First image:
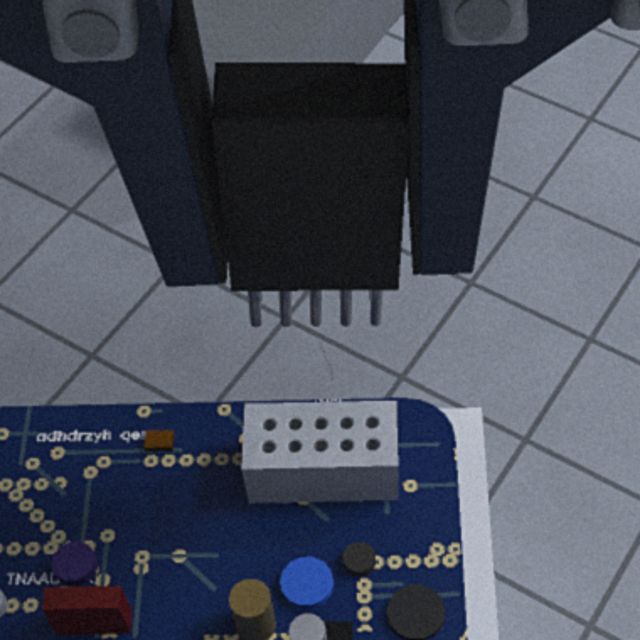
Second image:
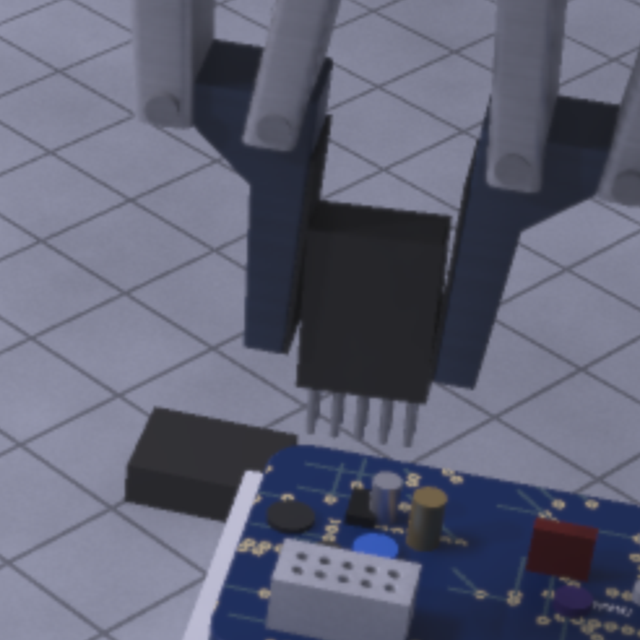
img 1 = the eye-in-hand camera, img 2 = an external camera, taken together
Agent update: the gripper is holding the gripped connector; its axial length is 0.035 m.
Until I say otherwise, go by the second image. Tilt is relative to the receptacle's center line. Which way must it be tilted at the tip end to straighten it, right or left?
left
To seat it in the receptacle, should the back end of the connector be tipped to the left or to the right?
right
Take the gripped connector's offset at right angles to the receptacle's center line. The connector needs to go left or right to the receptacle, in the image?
Right
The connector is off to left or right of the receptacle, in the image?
Left
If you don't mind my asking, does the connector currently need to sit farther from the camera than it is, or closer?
farther
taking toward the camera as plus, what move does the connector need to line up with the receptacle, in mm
-1 mm
